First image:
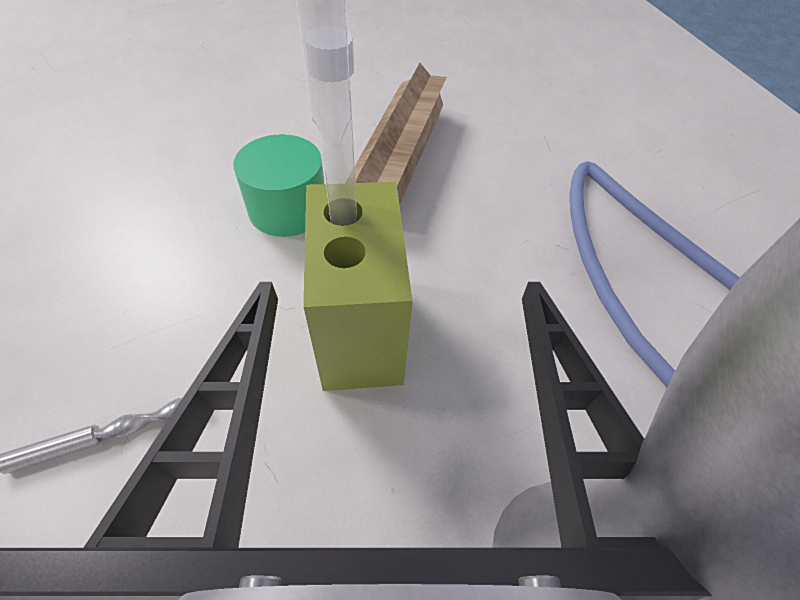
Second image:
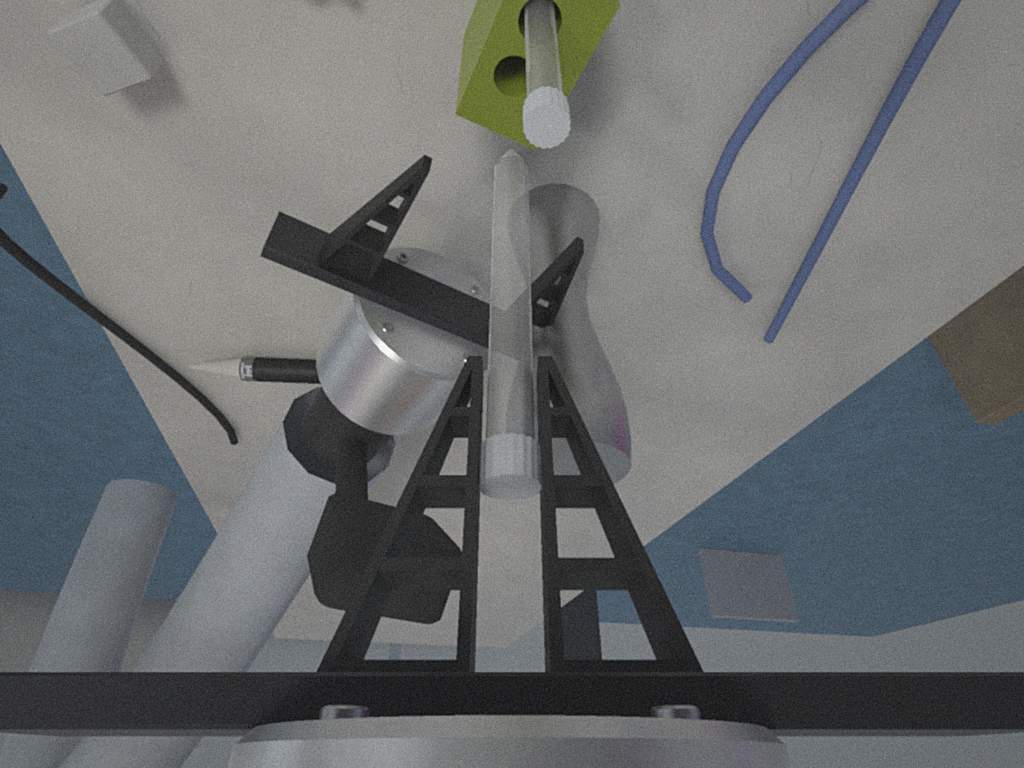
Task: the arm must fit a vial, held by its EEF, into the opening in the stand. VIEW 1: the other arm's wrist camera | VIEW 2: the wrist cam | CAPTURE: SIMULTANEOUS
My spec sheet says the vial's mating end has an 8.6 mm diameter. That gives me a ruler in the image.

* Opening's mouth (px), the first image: (344, 252)
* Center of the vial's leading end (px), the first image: (334, 145)
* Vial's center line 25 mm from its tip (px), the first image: (323, 31)
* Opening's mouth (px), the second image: (513, 76)
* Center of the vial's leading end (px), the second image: (511, 152)
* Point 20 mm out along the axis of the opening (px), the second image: (513, 112)
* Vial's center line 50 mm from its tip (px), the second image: (510, 288)
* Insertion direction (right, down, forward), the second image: [0.00, -0.82, 0.57]
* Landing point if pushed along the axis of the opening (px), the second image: (511, 79)
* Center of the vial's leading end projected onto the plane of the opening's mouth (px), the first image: (344, 255)
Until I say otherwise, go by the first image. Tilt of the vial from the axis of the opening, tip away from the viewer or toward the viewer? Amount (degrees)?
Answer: 0°
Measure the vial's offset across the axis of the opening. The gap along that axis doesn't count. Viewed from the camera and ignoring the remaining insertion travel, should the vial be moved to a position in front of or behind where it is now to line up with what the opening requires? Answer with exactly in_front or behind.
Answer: behind
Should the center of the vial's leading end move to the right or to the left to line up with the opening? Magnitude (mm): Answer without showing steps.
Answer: Right, 0.3 mm
